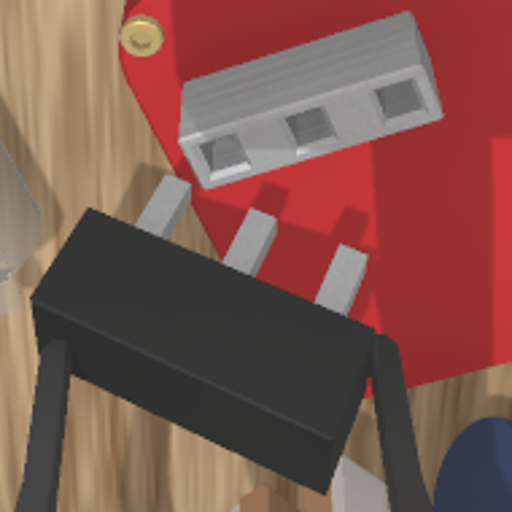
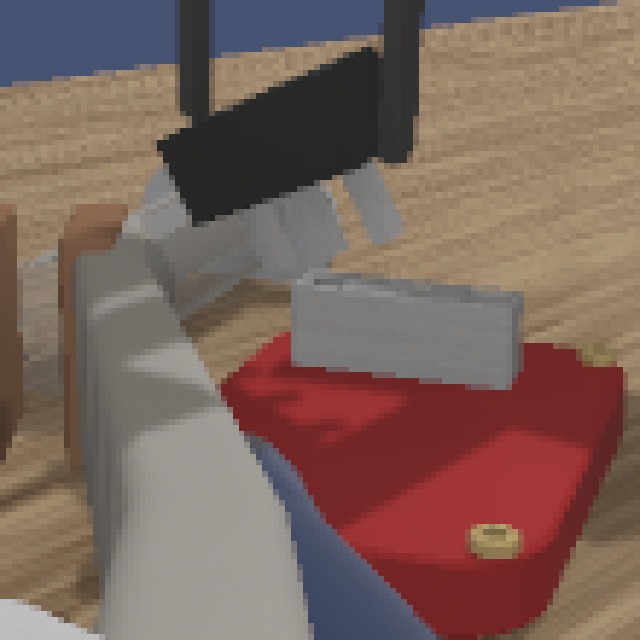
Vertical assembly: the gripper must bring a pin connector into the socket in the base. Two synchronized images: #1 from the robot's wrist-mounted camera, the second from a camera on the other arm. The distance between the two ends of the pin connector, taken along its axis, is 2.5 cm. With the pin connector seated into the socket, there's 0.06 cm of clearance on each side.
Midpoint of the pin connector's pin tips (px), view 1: [263, 221]
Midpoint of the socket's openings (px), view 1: [309, 130]
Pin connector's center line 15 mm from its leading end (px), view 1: [213, 320]
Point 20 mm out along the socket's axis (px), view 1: [317, 243]
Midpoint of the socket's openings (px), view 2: [406, 287]
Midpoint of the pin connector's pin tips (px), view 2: [334, 254]
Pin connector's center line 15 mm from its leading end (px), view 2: [289, 160]
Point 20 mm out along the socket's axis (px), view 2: [410, 153]
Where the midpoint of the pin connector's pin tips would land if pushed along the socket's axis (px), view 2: [333, 293]
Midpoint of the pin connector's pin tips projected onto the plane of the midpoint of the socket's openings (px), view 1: [262, 190]

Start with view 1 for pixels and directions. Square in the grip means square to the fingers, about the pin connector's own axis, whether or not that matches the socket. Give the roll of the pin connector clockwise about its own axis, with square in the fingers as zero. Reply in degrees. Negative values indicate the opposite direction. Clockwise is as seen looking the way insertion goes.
1.4

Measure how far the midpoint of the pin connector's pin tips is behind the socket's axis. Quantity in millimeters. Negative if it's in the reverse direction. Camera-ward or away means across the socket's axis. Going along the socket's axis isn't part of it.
9.4

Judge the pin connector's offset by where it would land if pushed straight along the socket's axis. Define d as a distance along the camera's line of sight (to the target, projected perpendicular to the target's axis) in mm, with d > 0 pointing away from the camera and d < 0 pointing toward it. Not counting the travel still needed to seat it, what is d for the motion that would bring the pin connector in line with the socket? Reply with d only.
-9.4

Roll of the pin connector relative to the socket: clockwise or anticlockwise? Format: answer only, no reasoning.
Clockwise

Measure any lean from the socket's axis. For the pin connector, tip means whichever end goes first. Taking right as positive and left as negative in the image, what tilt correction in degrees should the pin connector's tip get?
-24.2°

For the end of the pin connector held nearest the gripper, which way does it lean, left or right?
left

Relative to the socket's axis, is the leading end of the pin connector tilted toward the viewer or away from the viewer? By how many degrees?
11.5° toward

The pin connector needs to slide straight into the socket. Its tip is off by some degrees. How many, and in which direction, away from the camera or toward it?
11.5 degrees, toward the camera.

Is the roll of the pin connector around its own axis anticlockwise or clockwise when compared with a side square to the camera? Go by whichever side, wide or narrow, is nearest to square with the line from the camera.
Anticlockwise

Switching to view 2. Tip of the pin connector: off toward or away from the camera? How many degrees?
Toward, 5.7°
